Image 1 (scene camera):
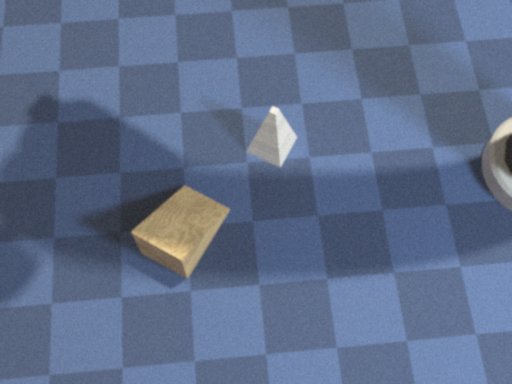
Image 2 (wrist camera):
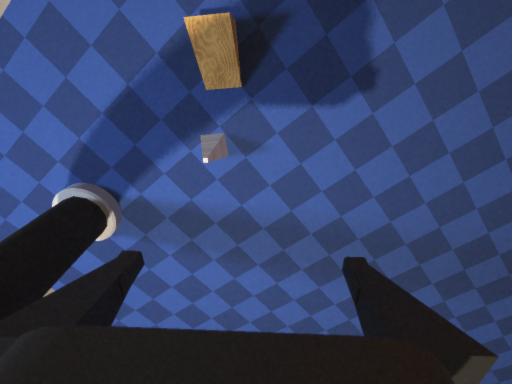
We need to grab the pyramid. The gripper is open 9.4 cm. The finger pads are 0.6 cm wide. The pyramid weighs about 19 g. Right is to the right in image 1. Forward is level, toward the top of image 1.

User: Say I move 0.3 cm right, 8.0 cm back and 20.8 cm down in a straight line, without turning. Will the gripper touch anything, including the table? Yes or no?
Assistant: No
